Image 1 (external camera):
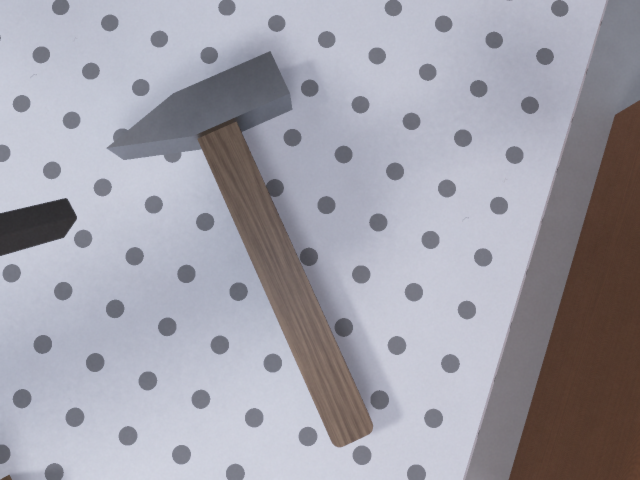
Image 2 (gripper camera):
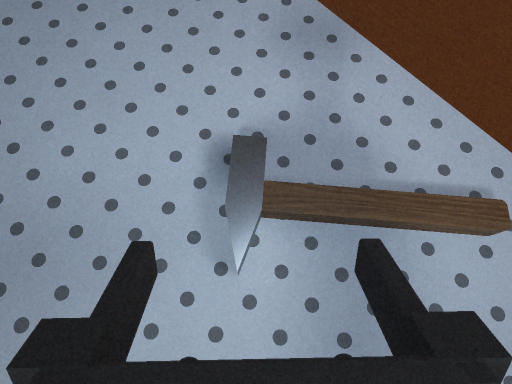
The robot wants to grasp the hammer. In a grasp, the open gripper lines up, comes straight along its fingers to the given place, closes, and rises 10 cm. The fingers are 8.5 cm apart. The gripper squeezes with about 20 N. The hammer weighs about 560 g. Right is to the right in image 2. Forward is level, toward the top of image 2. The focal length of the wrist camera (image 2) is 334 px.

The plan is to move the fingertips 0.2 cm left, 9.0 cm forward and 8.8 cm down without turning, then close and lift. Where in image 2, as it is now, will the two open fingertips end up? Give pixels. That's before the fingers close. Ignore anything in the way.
(195, 156) and (306, 156)

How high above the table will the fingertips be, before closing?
3.5 cm

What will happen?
The fingers miss it, and close on air.

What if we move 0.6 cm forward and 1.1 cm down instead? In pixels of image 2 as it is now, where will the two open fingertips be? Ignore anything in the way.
(163, 248) and (347, 246)

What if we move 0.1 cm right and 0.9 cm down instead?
(163, 261) and (352, 259)
